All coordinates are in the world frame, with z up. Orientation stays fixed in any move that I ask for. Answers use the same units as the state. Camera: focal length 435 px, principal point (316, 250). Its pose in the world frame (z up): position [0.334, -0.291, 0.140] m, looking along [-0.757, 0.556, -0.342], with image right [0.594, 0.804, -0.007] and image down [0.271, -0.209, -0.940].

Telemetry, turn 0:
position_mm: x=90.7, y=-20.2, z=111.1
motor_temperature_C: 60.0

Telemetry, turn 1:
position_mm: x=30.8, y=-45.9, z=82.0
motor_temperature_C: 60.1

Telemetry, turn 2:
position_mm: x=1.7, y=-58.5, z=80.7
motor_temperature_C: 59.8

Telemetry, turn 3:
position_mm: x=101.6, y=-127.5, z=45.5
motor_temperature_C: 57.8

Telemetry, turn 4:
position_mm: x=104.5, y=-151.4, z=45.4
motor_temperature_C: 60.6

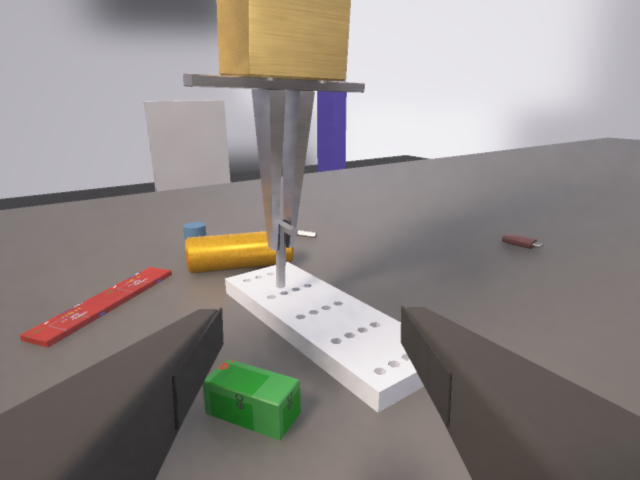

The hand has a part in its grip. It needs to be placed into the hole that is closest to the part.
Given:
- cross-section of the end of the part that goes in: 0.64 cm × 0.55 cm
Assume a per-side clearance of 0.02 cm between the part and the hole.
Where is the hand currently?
x=104.5, y=-151.4, z=45.4
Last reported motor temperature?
60.6 C
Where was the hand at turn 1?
x=30.8, y=-45.9, z=82.0
